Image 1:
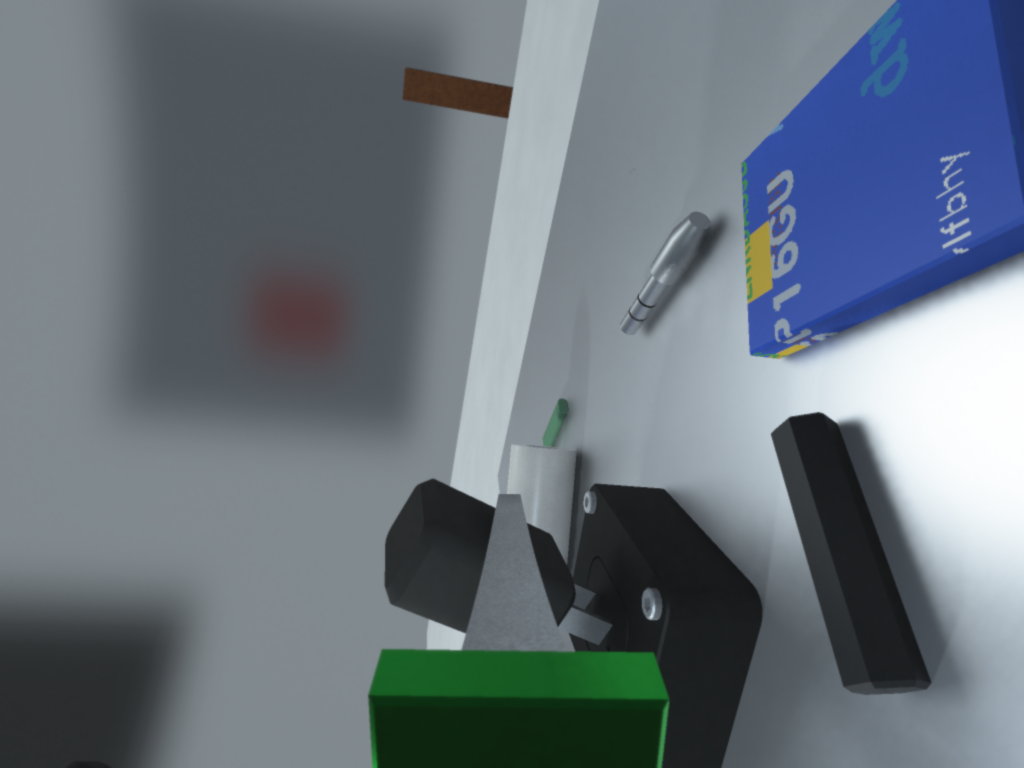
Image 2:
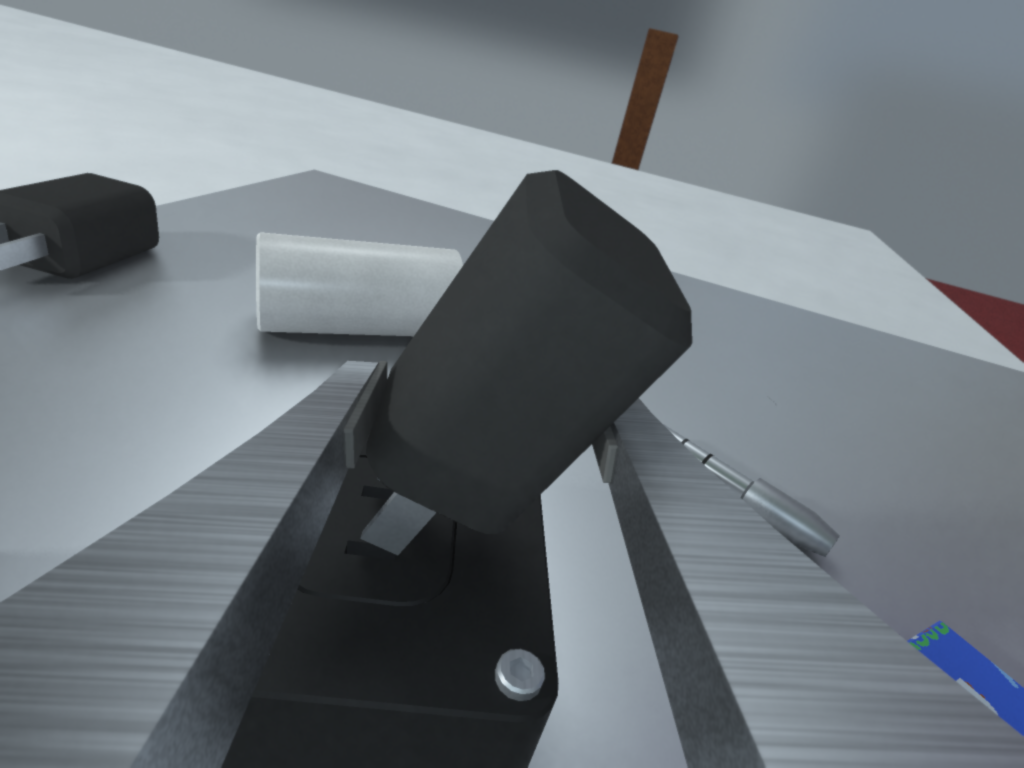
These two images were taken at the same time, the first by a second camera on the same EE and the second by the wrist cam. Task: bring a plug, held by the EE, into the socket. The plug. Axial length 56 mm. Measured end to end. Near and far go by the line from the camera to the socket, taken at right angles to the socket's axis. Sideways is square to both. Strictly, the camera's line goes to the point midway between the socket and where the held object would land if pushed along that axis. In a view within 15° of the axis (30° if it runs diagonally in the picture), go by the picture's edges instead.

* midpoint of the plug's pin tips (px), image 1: (597, 616)
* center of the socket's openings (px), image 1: (602, 621)
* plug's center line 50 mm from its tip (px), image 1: (425, 542)
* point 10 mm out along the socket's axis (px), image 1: (564, 620)
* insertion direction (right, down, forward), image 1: [0.98, 0.10, 0.17]
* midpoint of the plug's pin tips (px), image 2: (386, 513)
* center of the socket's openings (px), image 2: (378, 520)
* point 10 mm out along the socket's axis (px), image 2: (383, 472)
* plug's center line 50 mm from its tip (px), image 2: (586, 272)
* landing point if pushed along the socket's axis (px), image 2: (385, 520)
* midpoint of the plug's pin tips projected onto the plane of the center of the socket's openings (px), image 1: (603, 617)
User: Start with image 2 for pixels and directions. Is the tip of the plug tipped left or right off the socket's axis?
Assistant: left
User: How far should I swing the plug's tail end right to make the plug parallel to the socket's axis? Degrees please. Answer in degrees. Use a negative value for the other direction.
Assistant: -23
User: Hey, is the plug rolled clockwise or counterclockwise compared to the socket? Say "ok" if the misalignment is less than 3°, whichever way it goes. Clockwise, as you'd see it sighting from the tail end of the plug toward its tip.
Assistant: ok
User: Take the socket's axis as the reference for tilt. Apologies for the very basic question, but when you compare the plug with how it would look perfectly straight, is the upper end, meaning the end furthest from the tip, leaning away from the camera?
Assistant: No
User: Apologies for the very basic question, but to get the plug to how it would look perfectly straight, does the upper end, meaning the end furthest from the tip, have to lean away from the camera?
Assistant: Yes
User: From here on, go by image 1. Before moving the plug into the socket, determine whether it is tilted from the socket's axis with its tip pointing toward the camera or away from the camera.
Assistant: away
